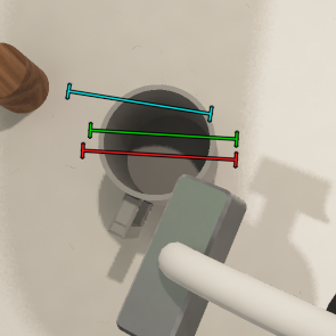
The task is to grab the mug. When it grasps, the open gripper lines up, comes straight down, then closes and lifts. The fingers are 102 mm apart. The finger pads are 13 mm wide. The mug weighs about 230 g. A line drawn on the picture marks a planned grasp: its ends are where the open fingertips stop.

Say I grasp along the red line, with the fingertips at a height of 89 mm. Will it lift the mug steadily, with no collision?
Yes
